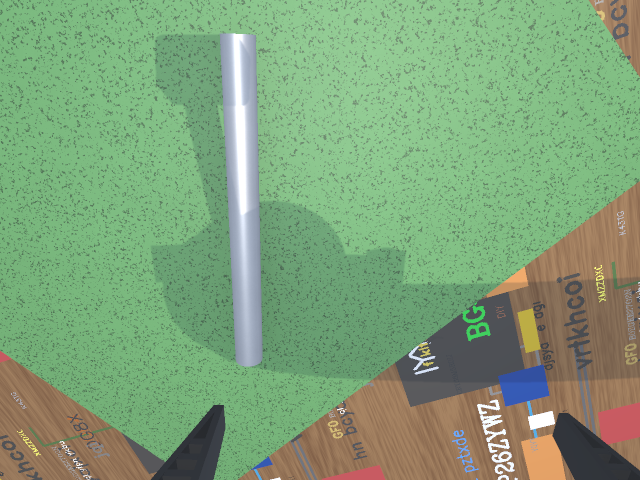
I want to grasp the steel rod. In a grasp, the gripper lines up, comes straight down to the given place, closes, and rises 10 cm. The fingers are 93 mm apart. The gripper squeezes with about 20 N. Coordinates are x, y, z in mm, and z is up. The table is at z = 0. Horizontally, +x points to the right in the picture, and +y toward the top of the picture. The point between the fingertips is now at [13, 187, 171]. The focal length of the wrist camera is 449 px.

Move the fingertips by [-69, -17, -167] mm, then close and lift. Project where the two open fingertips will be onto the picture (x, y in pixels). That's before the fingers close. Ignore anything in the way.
[172, 241] and [317, 245]

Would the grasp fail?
No
